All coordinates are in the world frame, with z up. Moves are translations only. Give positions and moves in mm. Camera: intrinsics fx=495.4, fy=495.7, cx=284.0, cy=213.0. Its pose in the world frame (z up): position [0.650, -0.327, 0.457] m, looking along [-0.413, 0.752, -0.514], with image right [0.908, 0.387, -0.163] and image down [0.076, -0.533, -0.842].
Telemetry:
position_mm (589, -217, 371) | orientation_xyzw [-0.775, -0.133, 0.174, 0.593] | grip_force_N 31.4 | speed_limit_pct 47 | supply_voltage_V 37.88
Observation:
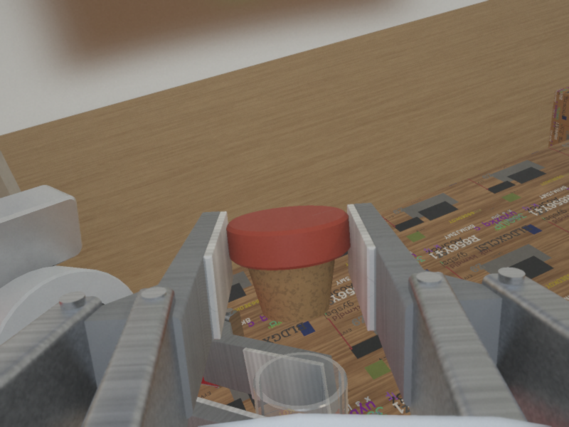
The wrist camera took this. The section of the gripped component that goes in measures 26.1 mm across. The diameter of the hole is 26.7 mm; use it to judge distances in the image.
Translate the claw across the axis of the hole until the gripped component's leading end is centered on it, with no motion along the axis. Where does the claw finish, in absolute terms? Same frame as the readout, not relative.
(589, -217, 371)
